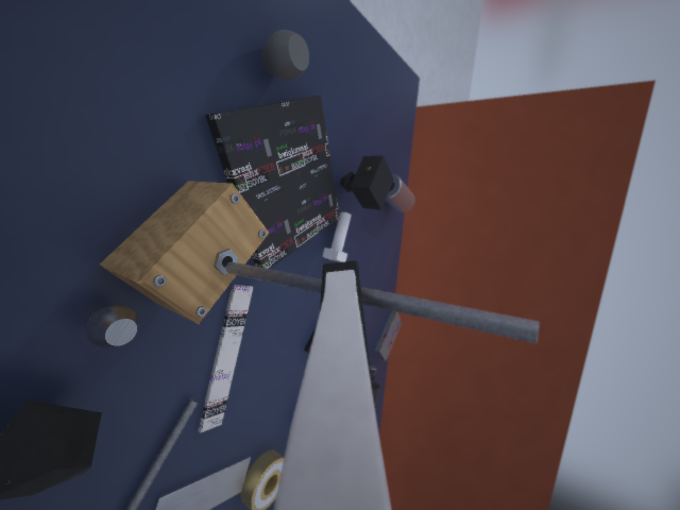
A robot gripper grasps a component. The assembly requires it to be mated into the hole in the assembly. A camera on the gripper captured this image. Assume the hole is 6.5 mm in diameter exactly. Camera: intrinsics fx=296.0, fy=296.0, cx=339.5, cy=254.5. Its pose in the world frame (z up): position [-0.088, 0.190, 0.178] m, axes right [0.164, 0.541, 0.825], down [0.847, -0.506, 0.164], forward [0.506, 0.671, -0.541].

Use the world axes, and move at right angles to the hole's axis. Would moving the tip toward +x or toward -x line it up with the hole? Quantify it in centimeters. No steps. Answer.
0.37 cm -x

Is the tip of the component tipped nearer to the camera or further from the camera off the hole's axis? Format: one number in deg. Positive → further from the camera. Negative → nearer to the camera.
1

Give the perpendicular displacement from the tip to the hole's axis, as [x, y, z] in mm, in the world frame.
[-3.7, -0.3, 0.0]

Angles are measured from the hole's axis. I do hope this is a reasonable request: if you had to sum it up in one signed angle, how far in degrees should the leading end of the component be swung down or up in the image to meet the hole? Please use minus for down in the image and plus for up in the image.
+3°

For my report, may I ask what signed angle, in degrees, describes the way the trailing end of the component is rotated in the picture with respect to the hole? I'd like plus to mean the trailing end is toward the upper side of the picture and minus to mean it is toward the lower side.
+3°

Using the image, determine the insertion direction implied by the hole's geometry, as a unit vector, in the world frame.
[0.00, 0.00, -1.00]

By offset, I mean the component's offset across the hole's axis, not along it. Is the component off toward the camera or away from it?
away

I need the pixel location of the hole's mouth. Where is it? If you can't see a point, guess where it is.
[227, 262]

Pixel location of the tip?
[230, 267]

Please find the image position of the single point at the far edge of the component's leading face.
[235, 269]

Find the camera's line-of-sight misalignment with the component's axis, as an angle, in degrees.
37

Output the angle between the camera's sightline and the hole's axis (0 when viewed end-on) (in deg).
37

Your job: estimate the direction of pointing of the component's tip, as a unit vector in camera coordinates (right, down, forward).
[-0.83, -0.11, 0.55]

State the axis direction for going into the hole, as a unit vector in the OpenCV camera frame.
[-0.82, -0.16, 0.54]

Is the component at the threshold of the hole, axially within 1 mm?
Yes

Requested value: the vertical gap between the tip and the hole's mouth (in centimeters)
0.03

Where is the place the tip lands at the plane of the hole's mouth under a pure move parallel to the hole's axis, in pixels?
[230, 267]

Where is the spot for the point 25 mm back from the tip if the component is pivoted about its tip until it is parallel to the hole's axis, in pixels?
[263, 277]
